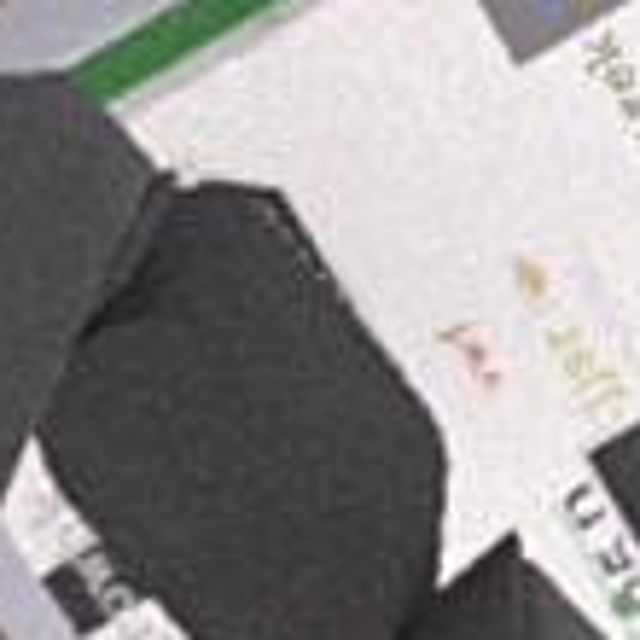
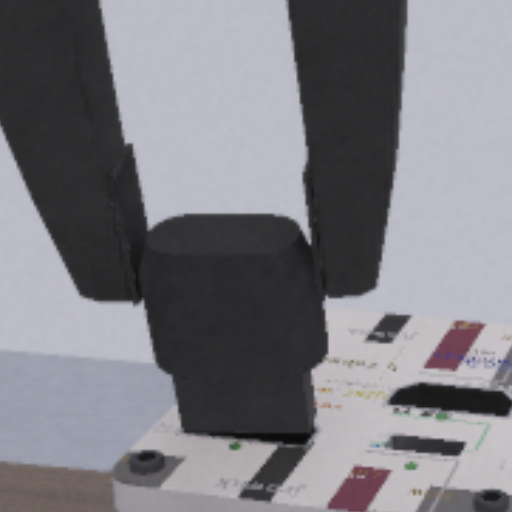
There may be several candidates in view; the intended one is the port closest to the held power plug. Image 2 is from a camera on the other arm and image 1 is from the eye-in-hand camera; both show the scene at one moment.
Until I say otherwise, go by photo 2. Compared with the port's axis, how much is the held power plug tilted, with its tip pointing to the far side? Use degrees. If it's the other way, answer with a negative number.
10
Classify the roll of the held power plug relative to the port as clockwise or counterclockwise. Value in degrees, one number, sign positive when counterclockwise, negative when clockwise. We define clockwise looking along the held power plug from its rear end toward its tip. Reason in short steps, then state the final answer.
Across its tip, its midline runs from (190, 415) to (315, 417)
Matched to the port, that would run from (193, 410) to (313, 423)
So it's rolled about 9° counterclockwise
Answer: 9
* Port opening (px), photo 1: (276, 320)
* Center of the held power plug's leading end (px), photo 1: (278, 325)
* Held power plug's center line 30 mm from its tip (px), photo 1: (232, 480)
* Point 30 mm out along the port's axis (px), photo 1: (316, 423)
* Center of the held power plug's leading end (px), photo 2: (252, 416)
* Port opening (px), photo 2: (253, 426)
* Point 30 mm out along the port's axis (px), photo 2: (242, 257)
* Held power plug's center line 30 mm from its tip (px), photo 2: (227, 261)
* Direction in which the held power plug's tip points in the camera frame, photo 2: [0.01, 0.85, 0.53]
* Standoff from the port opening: 1.8 mm
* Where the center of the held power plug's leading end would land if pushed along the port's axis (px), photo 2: (253, 426)
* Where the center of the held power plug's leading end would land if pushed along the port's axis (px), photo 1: (276, 320)
